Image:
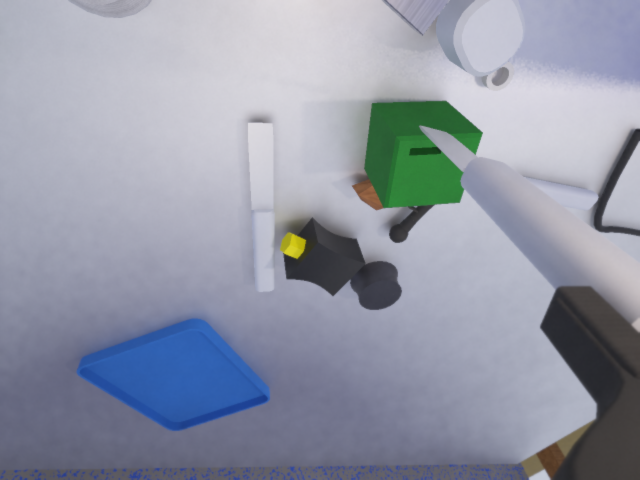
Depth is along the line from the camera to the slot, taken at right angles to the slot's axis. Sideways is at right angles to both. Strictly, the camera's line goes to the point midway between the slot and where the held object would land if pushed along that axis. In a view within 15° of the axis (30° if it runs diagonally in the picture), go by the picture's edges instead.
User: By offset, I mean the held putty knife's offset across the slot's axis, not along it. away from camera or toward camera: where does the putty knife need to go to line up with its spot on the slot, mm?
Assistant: away from camera, 11 mm
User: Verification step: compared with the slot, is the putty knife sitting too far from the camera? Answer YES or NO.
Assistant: NO
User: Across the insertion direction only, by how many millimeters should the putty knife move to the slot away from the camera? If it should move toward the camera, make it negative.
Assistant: +11 mm
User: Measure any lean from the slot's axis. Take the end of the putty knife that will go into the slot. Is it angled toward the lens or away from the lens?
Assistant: Away from the lens
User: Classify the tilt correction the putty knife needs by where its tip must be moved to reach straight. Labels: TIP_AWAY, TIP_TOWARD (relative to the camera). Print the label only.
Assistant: TIP_TOWARD
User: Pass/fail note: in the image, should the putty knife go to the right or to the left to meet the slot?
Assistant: To the left
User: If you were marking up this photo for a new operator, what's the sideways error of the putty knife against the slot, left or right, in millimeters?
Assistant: Right, 9 mm
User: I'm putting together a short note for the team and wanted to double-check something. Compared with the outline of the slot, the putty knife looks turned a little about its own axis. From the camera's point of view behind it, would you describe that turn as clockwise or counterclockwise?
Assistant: Clockwise
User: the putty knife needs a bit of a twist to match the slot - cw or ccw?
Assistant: ccw
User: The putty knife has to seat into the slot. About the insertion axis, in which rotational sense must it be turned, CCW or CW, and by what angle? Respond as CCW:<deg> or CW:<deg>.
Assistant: CCW:13
